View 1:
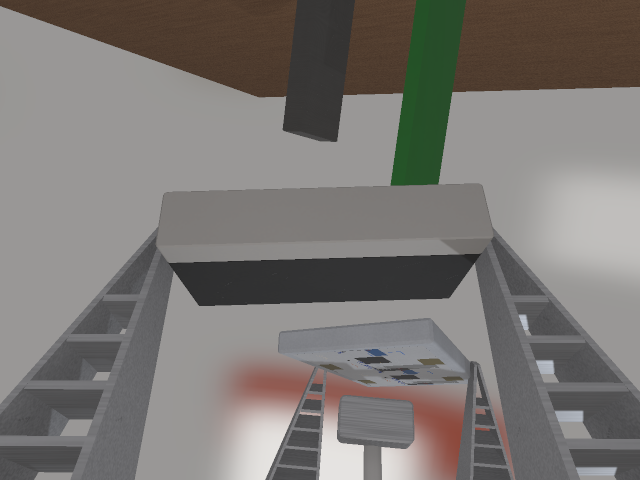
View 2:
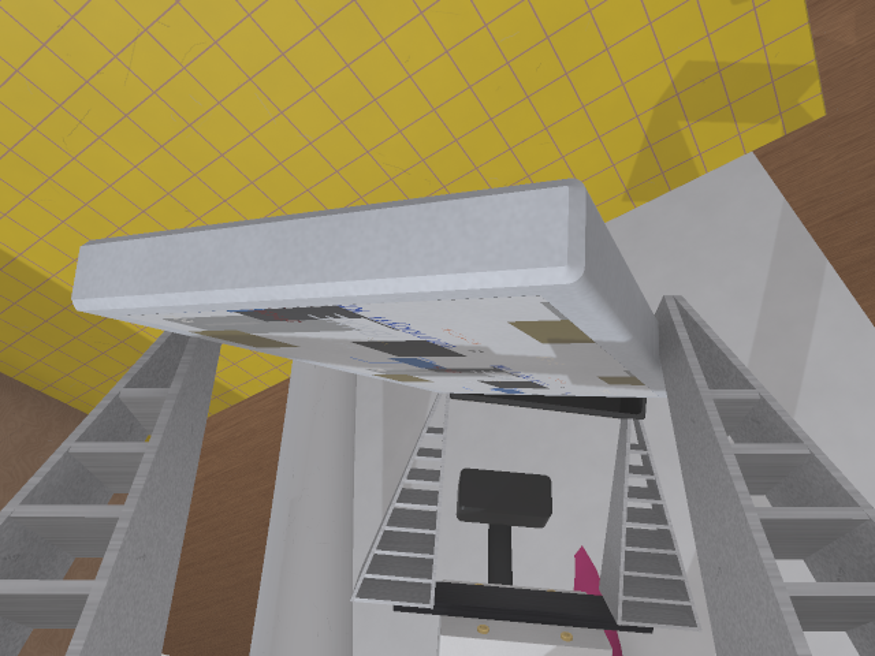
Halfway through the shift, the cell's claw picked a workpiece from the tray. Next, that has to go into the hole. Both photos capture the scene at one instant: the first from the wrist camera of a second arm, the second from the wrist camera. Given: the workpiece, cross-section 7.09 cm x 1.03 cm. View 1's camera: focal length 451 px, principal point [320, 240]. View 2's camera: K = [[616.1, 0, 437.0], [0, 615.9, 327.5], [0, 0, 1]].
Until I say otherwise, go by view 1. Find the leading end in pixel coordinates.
[348, 336]

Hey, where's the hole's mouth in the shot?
[323, 279]

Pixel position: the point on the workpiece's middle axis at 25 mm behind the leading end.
[368, 347]

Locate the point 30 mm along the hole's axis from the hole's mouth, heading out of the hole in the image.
[323, 311]

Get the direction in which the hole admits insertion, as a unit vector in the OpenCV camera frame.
[0.00, -0.47, -0.89]

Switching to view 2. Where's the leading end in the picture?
[549, 377]

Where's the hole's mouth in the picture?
[549, 389]

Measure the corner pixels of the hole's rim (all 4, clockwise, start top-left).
[458, 363], [643, 385], [641, 415], [455, 393]

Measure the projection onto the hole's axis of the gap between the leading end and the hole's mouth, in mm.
61.7 mm

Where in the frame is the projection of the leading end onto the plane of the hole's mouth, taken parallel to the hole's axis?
[521, 386]

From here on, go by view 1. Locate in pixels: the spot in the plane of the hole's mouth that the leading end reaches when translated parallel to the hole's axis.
[360, 280]

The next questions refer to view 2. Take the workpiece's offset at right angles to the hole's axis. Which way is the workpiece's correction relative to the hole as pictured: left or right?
Right

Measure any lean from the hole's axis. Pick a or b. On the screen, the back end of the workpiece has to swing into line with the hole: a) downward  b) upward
a

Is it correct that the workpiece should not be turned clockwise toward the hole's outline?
No

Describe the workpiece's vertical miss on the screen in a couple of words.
Too far up

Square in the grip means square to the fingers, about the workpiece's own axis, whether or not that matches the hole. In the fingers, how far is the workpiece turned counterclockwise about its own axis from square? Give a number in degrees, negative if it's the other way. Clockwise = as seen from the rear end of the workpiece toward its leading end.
-4

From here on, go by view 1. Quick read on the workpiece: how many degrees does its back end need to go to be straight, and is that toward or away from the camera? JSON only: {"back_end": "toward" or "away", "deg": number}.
{"back_end": "toward", "deg": 5}

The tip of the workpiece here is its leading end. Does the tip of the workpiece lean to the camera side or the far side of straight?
It leans to the camera side, by 5°.
